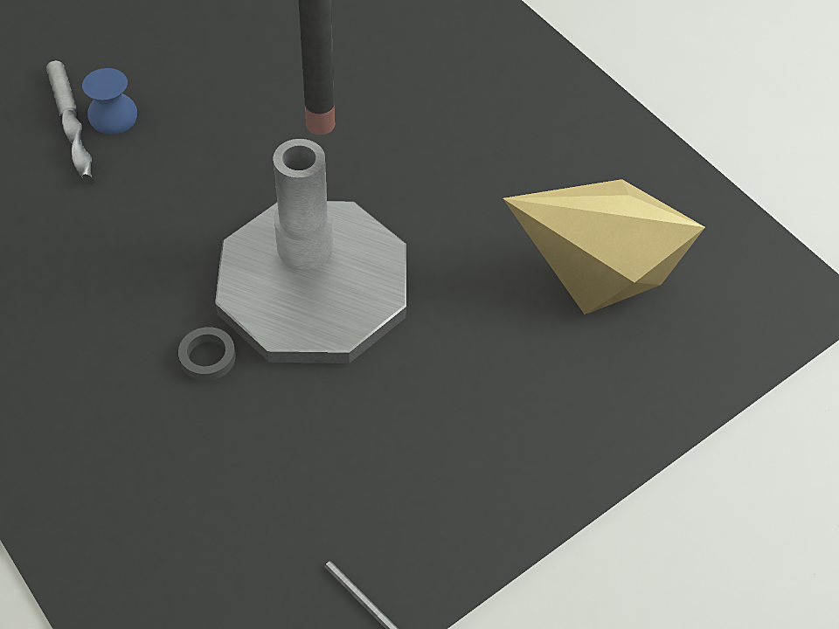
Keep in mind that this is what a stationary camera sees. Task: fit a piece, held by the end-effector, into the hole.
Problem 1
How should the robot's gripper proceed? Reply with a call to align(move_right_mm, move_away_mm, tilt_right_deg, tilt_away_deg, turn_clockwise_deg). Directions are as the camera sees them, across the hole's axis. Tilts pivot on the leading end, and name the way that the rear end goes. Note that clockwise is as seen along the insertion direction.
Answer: align(-8.6, -6.1, 0, 0, 0)

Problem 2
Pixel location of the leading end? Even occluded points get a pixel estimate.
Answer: (320, 125)

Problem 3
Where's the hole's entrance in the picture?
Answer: (299, 157)

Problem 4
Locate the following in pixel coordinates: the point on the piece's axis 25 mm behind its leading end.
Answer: (318, 76)

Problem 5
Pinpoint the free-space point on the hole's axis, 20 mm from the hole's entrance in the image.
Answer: (296, 120)

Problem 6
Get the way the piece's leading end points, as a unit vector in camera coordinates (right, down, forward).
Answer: [-0.04, 0.56, 0.83]

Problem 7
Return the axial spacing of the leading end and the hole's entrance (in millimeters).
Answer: 10.0

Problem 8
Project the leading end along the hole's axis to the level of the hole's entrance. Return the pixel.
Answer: (321, 144)

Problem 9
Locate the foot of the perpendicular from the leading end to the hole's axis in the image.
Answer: (297, 139)
